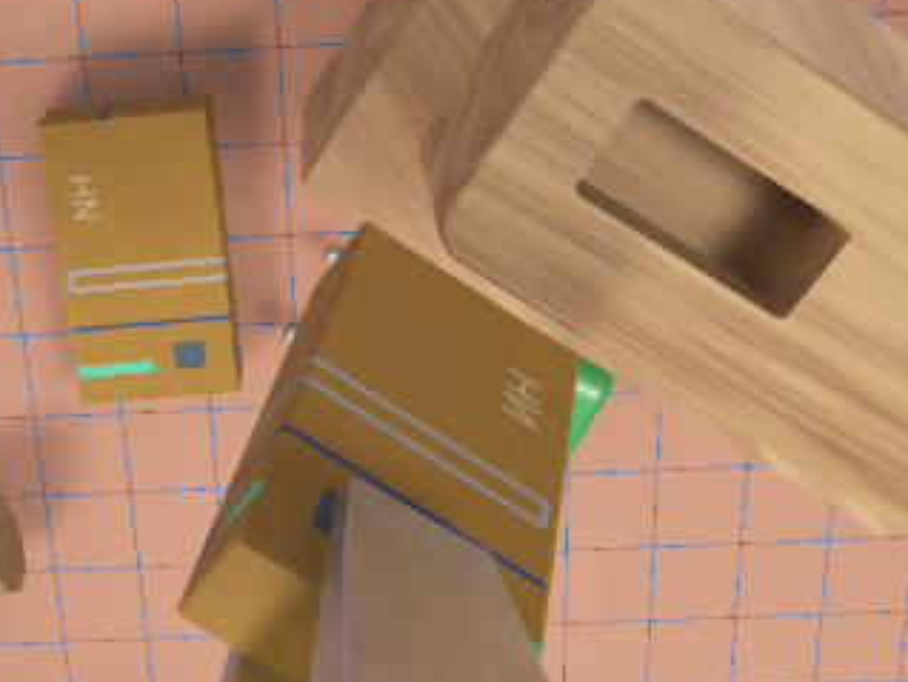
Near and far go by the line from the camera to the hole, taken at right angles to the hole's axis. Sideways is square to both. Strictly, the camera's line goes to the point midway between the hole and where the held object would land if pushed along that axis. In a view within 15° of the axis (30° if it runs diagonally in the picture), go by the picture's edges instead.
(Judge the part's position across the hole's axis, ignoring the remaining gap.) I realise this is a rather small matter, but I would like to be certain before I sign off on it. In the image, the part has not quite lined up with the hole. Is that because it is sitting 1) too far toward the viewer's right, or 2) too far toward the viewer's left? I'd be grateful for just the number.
2
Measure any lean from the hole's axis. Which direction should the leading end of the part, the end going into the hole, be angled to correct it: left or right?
left
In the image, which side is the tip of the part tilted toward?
Right
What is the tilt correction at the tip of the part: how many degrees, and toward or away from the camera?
4° away from the camera
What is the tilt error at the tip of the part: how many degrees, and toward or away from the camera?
4° toward the camera
